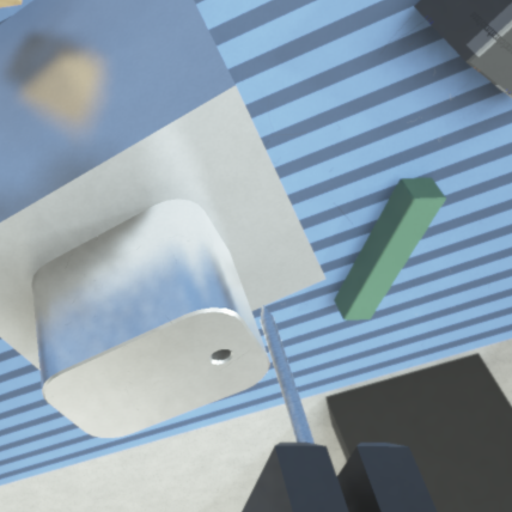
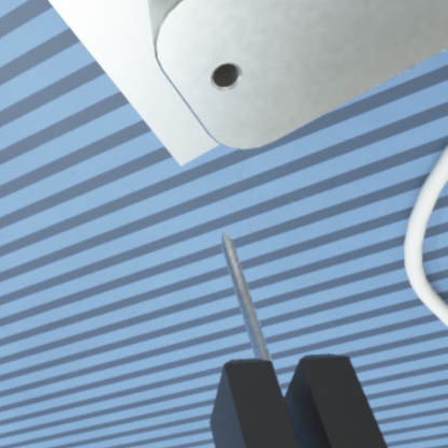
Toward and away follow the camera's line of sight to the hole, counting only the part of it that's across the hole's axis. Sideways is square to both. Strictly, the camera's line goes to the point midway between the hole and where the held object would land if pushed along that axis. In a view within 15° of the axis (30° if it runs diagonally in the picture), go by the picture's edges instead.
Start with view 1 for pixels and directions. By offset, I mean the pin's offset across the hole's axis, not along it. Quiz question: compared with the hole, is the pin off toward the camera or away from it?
Toward it

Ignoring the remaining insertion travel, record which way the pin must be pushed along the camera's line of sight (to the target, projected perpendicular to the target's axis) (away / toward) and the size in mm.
Away, 24.8 mm

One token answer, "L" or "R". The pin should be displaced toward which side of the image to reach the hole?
L

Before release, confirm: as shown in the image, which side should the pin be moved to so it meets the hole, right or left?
Left

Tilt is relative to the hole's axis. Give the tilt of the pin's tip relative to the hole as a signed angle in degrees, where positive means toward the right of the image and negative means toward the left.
+3°

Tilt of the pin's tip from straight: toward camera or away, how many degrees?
Away, 5°

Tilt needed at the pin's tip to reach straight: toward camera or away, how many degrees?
Toward, 5°
